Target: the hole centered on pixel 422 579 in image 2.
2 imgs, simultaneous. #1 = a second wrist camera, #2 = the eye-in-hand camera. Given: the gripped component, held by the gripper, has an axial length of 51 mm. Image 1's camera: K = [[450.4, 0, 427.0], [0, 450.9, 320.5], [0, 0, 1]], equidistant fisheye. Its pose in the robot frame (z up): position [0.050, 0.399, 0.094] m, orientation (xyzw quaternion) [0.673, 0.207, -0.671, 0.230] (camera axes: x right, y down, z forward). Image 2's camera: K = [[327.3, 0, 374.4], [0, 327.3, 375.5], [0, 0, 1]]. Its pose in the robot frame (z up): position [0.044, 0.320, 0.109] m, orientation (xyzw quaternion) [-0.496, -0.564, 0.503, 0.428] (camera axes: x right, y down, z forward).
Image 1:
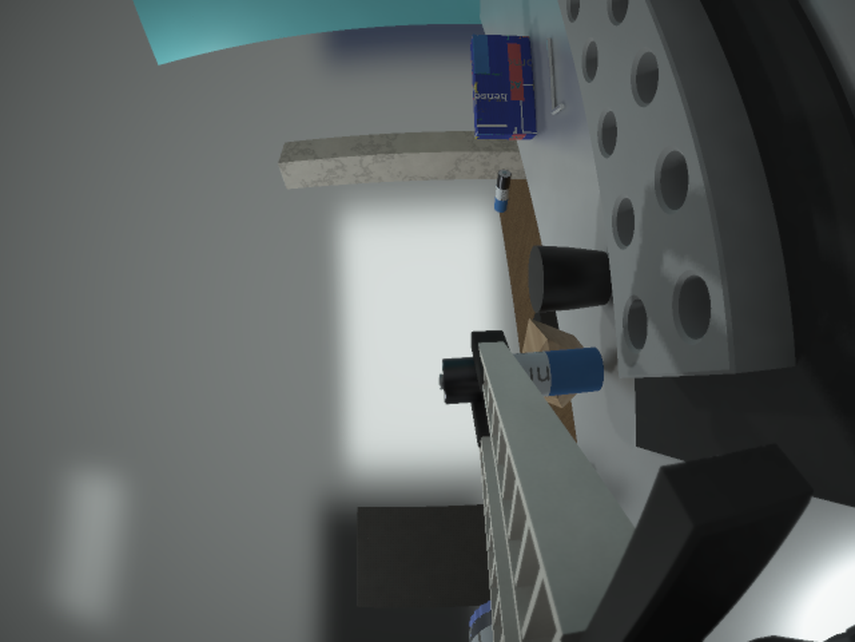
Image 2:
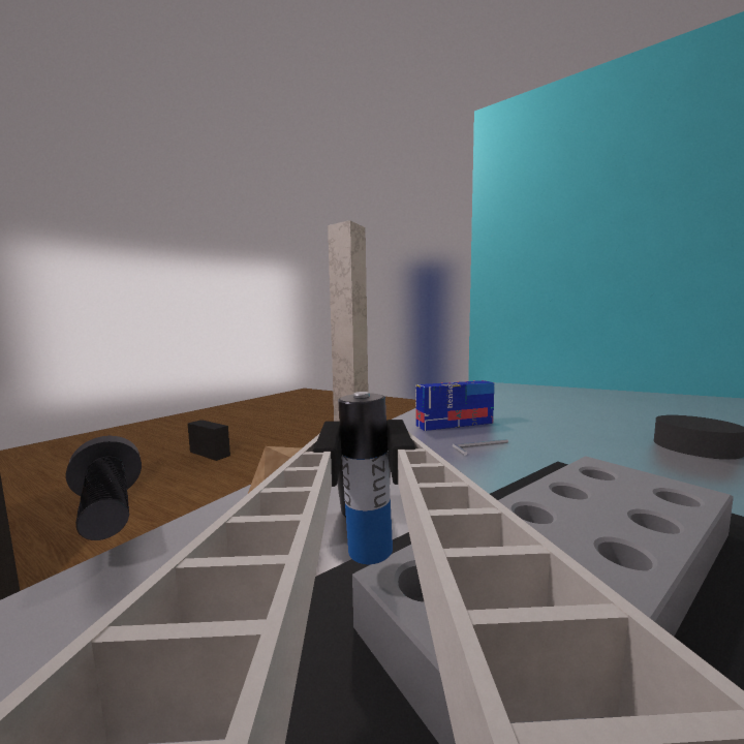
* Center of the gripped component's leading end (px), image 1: (597, 369)
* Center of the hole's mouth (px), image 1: (634, 324)
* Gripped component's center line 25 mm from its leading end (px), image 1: (522, 375)
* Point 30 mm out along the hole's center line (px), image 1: (543, 327)
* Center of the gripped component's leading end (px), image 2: (370, 550)
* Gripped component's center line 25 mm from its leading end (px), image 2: (366, 476)
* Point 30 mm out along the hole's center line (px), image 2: (422, 490)
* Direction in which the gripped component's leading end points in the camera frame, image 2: [0.05, 0.99, 0.13]
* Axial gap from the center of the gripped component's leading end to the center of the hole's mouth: 1.0 cm
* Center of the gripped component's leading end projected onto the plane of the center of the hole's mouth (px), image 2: (371, 577)
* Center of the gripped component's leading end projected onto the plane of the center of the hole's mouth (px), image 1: (623, 367)
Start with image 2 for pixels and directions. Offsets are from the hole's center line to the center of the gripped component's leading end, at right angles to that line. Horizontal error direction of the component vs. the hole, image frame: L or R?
L
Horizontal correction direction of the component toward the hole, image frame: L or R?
R
